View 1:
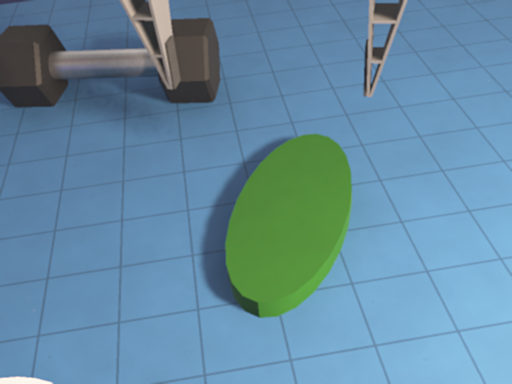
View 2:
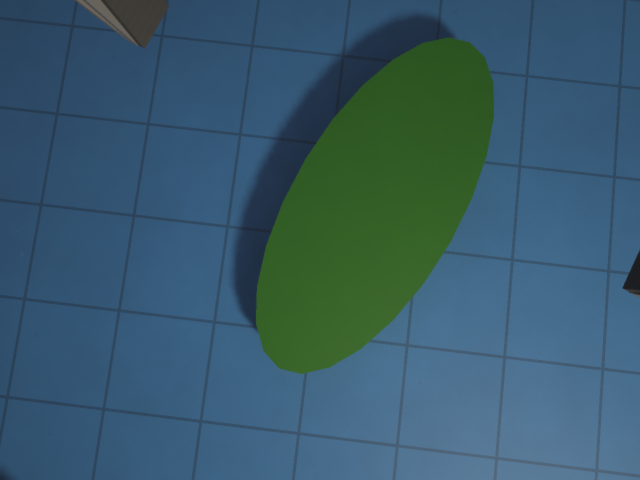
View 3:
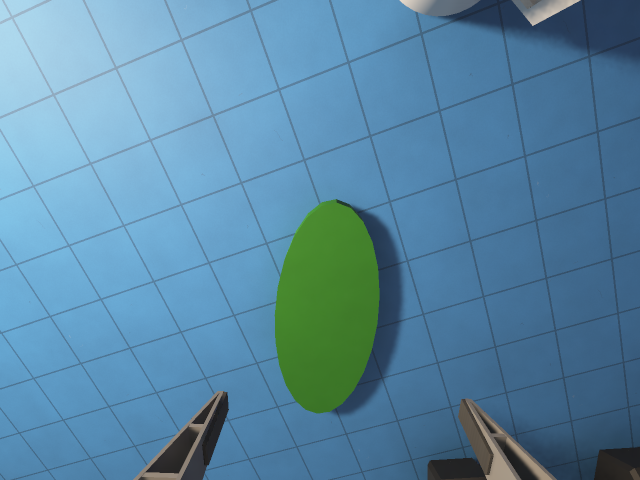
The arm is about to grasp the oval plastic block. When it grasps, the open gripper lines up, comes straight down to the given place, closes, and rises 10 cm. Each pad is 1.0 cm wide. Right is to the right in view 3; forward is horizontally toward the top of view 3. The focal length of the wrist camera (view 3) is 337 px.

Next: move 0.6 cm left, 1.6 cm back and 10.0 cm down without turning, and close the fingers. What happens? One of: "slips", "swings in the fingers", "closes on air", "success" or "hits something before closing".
success

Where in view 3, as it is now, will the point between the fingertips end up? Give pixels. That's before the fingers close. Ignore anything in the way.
(328, 319)

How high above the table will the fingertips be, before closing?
0.3 cm

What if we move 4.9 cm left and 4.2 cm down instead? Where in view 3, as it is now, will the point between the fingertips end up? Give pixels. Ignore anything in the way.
(252, 346)

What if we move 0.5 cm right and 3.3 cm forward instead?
(357, 340)
